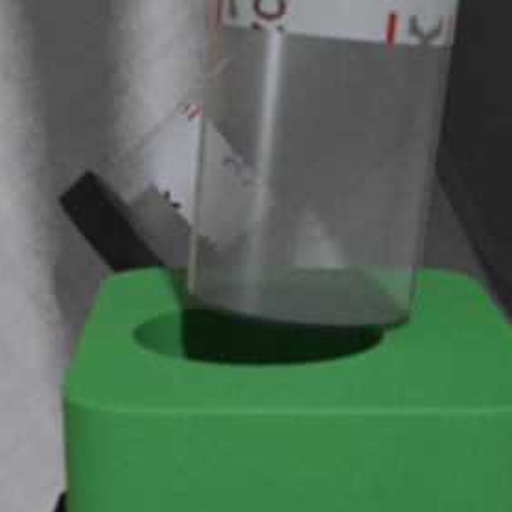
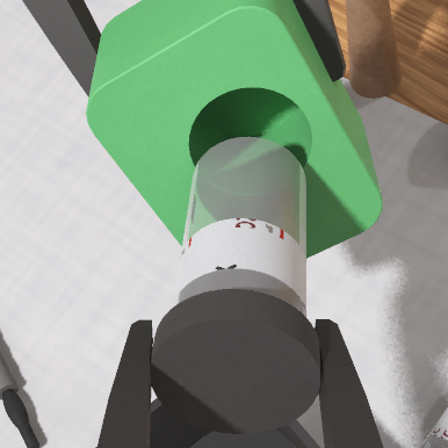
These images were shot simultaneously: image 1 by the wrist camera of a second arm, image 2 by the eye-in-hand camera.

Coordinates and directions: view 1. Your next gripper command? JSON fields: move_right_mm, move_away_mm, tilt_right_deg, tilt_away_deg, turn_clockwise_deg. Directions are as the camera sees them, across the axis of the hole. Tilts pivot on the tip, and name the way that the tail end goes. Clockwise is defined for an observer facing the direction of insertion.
{"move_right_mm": -4.2, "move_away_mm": -7.4, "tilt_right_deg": -5, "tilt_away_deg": 0, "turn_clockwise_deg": 0}
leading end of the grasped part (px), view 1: (299, 305)
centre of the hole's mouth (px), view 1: (258, 332)
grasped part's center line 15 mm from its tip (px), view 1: (315, 158)
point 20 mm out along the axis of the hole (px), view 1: (259, 126)
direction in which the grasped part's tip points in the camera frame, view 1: [-0.09, 0.92, 0.37]
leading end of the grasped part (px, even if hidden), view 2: (249, 182)
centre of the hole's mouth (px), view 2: (250, 144)
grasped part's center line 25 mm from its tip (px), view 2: (243, 260)
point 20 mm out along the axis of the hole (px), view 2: (254, 200)
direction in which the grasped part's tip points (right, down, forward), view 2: [0.07, -0.71, 0.70]
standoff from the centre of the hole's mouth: 1.1 mm
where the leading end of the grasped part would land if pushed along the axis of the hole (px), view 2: (249, 179)
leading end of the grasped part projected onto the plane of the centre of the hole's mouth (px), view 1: (299, 315)

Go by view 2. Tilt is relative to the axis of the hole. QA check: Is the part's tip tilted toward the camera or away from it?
The tip is tilted 2° toward the camera.

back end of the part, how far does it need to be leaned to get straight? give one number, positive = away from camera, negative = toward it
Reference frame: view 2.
-2°
